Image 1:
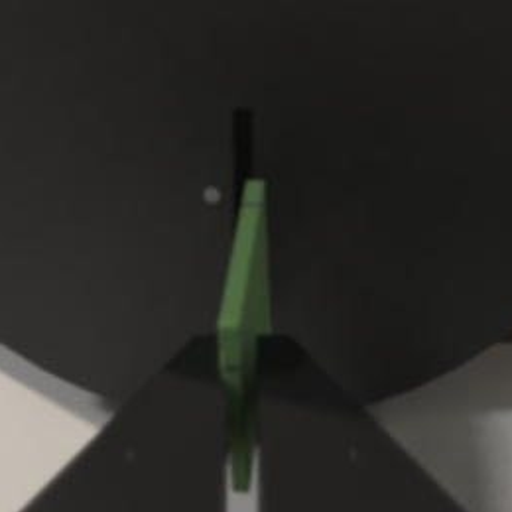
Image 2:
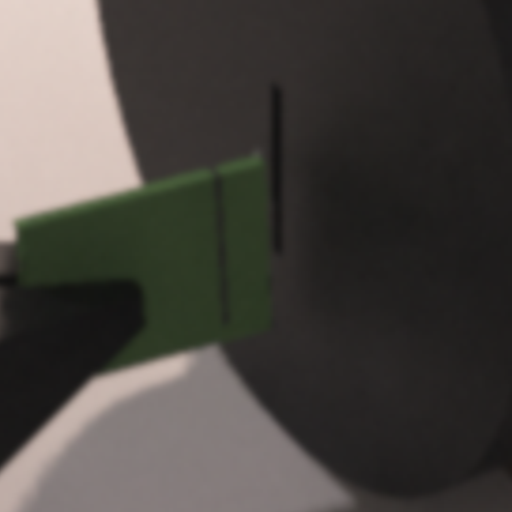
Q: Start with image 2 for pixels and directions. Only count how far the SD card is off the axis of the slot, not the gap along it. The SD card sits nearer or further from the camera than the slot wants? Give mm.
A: Further, 3 mm.
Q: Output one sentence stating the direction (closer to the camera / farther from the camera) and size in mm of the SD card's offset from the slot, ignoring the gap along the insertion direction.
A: The SD card is 3 mm farther from the camera.
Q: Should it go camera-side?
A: Yes.
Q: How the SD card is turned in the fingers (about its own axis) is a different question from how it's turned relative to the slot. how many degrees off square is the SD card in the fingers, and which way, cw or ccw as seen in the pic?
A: 3° ccw
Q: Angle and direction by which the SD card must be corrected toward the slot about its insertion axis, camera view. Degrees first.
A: 3° clockwise
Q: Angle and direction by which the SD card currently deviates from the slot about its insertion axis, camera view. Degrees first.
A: 3° counterclockwise
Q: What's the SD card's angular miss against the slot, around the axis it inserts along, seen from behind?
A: 3 degrees counterclockwise
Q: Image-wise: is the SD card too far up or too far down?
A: Too far down
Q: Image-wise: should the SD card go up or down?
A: Up
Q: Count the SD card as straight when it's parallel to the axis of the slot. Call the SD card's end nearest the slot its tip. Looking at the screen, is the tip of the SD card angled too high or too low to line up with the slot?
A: Too low
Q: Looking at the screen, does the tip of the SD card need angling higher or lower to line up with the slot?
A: Higher
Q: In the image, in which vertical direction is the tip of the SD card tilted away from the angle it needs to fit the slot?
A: Down
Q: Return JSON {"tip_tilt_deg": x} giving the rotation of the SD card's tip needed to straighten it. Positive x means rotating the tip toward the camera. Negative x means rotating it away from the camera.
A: {"tip_tilt_deg": -5}
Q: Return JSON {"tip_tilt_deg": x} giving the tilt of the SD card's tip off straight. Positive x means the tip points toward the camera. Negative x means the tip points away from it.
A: {"tip_tilt_deg": 5}
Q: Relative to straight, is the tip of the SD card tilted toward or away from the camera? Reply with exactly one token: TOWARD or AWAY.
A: TOWARD
